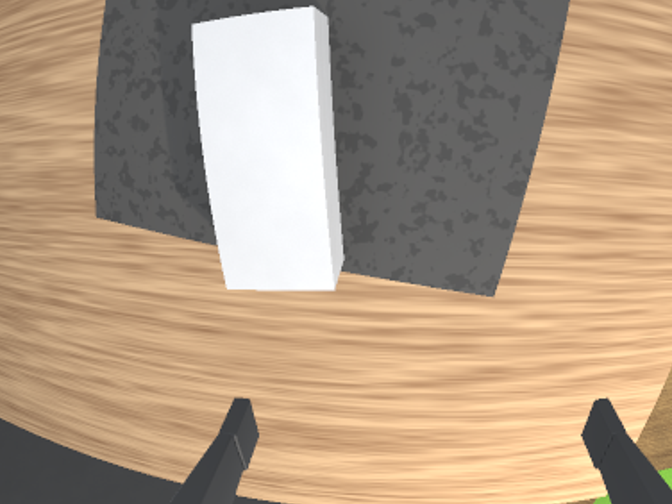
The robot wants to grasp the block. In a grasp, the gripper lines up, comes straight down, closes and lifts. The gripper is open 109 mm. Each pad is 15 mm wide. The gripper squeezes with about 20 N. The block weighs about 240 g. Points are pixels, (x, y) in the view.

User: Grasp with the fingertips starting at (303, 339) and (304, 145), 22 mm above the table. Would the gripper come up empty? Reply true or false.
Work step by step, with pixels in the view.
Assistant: Way in: a finger hits the block at (279, 148).
Answer: true
